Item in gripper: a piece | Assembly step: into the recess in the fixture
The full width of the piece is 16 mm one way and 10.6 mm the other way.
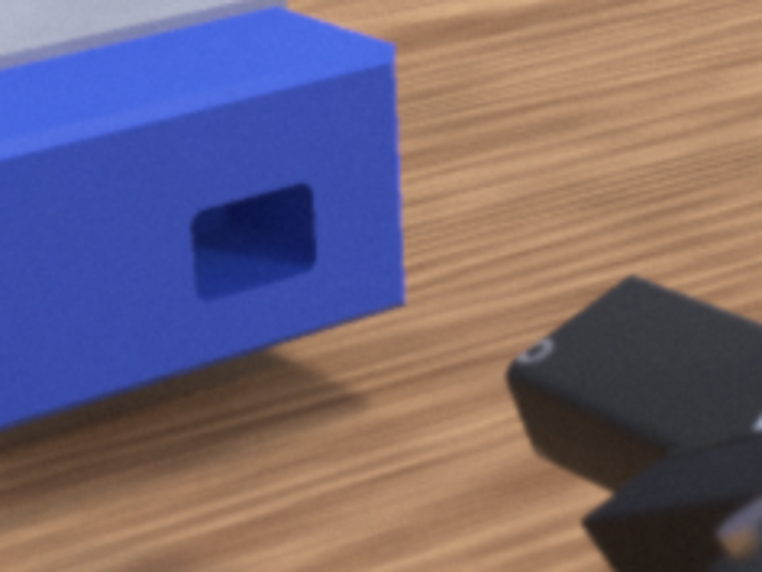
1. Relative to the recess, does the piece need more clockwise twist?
Yes.
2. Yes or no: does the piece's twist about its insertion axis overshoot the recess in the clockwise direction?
No
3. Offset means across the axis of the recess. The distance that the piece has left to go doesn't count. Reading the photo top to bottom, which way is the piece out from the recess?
Toward the top
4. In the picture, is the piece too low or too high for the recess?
It's too high in the picture.
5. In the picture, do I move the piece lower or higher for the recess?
Move it lower in the picture.
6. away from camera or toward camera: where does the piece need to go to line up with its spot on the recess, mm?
away from camera, 11.5 mm
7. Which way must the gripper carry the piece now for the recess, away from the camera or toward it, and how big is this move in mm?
Away from the camera, 11.5 mm.
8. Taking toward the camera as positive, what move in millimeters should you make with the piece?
-11.5 mm
